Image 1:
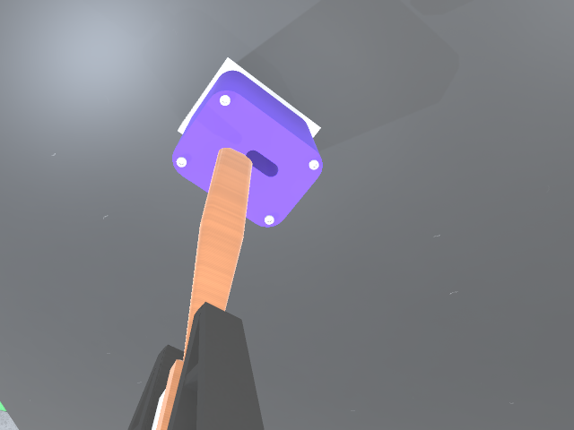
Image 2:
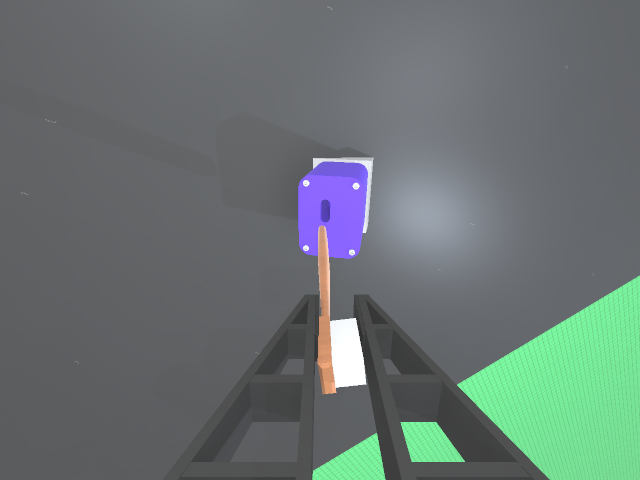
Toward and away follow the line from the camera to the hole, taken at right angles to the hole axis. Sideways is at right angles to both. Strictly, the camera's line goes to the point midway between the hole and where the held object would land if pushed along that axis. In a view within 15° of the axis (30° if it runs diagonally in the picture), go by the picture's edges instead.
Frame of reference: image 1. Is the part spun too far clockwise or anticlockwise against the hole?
anticlockwise

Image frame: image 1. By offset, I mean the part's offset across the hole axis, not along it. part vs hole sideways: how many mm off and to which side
11 mm, left

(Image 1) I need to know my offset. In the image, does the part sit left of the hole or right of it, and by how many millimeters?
Left of it, 11 mm

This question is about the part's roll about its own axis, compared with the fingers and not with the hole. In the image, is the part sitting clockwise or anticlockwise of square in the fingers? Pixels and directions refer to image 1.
anticlockwise

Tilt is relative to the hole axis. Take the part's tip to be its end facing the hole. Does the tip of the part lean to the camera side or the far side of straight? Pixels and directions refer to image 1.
It leans to the camera side, by 10°.

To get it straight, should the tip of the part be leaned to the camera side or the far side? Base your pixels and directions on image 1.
Lean it 10° to the far side.

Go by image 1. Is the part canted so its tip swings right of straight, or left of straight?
Right

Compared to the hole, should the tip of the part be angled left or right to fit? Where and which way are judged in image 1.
Left.

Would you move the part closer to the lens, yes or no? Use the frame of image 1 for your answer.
No
